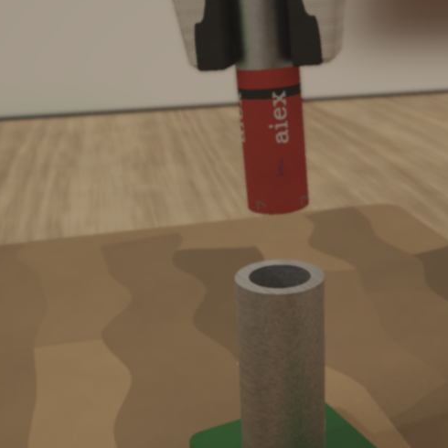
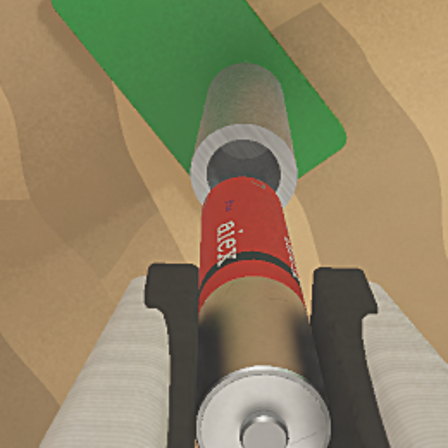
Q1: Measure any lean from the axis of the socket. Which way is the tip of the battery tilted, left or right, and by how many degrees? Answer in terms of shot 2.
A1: Left, 3.2 degrees
